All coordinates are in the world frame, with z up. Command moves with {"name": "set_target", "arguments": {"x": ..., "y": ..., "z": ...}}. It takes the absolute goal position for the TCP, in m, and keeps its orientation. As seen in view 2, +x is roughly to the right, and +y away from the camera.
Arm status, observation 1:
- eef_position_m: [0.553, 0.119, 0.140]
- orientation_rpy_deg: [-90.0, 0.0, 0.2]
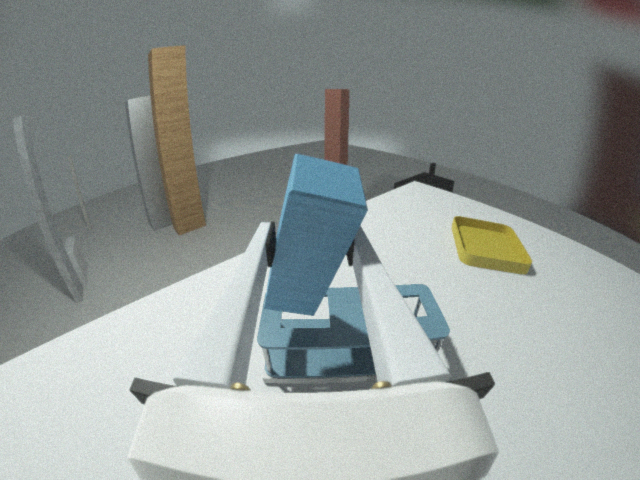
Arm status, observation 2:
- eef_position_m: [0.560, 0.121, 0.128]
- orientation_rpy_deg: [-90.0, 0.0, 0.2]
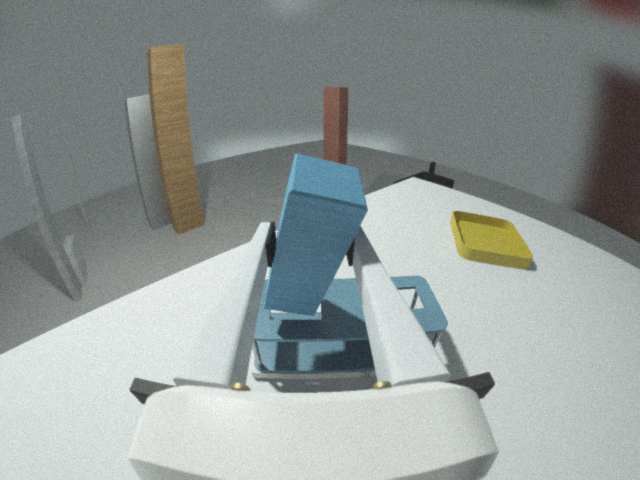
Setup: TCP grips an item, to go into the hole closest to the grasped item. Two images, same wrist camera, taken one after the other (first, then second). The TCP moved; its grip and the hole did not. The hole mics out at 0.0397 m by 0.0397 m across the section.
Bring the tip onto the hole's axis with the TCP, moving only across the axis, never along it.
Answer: {"name": "set_target", "arguments": {"x": 0.563, "y": 0.128, "z": 0.128}}
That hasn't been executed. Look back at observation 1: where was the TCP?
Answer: [0.553, 0.119, 0.140]
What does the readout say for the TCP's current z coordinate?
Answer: 0.128
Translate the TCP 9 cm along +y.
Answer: {"name": "set_target", "arguments": {"x": 0.560, "y": 0.211, "z": 0.128}}
